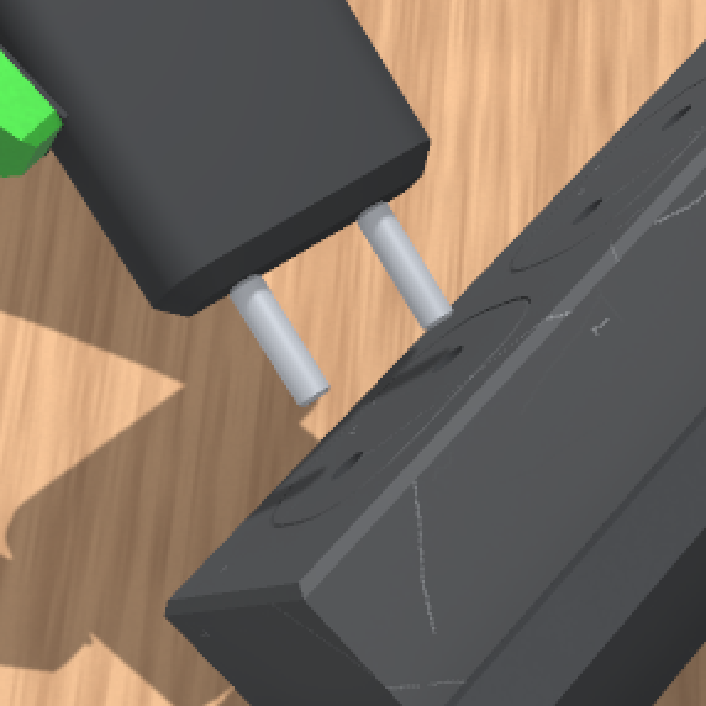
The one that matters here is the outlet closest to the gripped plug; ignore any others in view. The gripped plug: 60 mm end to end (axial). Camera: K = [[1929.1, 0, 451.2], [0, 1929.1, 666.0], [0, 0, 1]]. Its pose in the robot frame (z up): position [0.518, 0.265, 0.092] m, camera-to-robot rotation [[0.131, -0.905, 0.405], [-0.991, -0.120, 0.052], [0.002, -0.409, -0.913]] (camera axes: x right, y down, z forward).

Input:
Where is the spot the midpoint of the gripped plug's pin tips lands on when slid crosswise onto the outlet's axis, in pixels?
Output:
[366, 375]
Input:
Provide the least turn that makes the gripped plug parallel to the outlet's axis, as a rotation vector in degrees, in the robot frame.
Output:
[2, -10, 11]
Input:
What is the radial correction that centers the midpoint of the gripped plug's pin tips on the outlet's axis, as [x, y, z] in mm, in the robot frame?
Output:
[-2.6, 1.1, 0.6]
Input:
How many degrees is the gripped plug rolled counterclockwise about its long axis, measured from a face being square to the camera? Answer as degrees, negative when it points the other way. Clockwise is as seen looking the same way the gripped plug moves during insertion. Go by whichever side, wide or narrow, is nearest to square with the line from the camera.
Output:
25
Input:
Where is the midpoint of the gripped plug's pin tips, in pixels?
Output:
[379, 360]
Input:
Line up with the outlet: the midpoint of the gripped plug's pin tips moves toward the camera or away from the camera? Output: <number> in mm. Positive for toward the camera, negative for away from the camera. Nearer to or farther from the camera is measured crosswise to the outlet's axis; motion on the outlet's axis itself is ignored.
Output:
1.8
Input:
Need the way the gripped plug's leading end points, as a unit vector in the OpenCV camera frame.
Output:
[0.53, 0.84, 0.13]
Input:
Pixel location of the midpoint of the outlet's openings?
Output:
[398, 411]
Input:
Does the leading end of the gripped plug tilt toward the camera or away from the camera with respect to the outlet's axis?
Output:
toward
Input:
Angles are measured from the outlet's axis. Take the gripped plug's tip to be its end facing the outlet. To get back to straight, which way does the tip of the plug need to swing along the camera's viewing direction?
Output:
Away from the camera
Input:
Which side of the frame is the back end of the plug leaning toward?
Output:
Right
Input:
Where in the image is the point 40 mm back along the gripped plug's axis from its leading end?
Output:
[195, 65]
